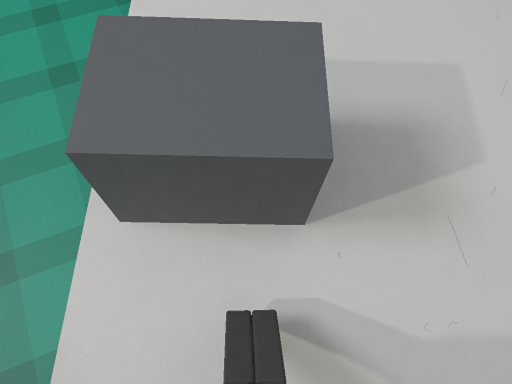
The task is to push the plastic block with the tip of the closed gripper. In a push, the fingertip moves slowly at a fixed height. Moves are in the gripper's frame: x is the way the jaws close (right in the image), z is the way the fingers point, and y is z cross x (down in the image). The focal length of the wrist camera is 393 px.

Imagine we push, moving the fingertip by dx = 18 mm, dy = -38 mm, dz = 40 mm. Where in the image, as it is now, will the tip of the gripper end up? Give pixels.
[294, 173]

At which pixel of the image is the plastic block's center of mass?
[211, 130]

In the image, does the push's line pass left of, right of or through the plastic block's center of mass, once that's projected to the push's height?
Right of it

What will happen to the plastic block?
It slides, and turns counterclockwise by about 25° (seen from above).
